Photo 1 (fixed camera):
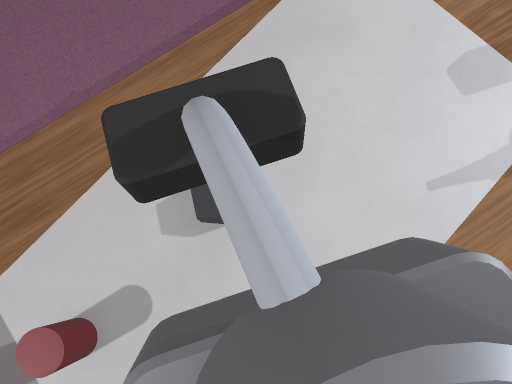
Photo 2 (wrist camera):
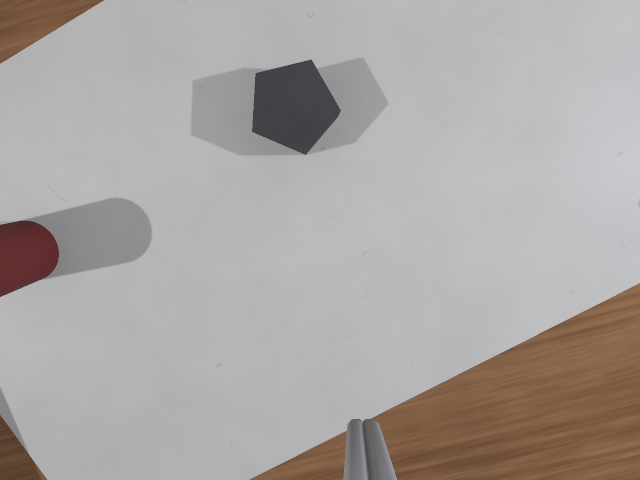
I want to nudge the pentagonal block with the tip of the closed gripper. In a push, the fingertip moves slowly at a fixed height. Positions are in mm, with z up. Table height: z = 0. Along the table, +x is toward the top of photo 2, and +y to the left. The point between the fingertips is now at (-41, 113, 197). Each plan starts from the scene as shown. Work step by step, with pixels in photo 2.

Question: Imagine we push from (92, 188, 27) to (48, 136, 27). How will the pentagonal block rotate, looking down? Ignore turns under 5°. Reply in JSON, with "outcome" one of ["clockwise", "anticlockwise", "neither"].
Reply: Center of mass: (294, 109)
Path: (195, 21) to (293, 107)
The line of the push goes through the center of mass.
That leaves almost no lever to turn it.
Answer: {"outcome": "neither"}

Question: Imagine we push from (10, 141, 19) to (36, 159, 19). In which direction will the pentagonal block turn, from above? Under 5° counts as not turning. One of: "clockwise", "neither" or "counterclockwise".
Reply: Center of mass: (294, 109)
Path: (286, 176) to (253, 130)
Looking along the push, its line passes 26 mm left of the center of mass.
Pushing on the left turns it clockwise.
Answer: clockwise

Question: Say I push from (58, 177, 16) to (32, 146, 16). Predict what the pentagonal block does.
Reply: Center of mass: (294, 109)
Path: (222, 90) to (276, 137)
Looking along the push, its line passes 19 mm right of the center of mass.
Pushing on the right turns it counterclockwise.
Answer: It slides, and turns counterclockwise by about 35° (seen from above).

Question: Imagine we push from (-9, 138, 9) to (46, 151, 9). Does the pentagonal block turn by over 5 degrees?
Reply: Center of mass: (294, 109)
Path: (292, 206) to (269, 114)
Looking along the push, its line passes 15 mm left of the center of mass.
Pushing on the left turns it clockwise.
Answer: Yes.

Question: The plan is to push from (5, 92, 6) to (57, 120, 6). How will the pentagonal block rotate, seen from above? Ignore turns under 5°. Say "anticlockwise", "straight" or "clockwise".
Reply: Center of mass: (294, 109)
Path: (367, 183) to (322, 95)
Looking along the push, its line passes 19 mm right of the center of mass.
Pushing on the right turns it counterclockwise.
Answer: anticlockwise

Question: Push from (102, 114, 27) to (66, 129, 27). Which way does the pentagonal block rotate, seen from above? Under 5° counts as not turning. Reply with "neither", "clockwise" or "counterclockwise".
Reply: Center of mass: (294, 109)
Path: (332, 2) to (305, 72)
Looking along the push, its line passes 1 mm right of the center of mass.
That leaves almost no lever to turn it.
Answer: neither
